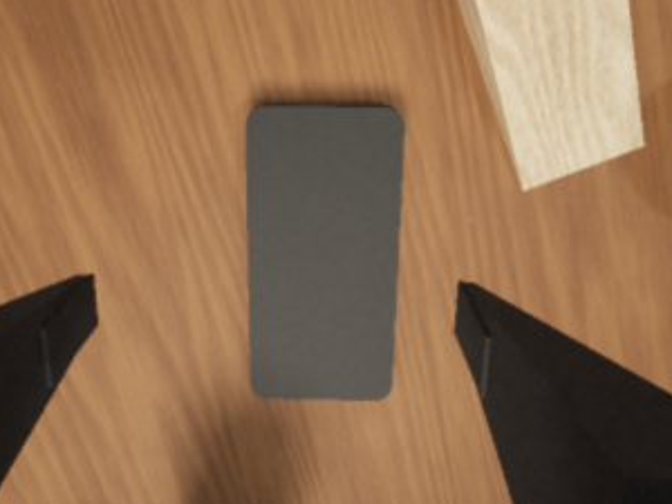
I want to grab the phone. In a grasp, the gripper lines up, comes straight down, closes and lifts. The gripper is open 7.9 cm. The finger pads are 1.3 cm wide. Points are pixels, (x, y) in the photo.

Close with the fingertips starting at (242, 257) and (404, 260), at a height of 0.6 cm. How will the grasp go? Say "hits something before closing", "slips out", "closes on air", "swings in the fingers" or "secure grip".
secure grip
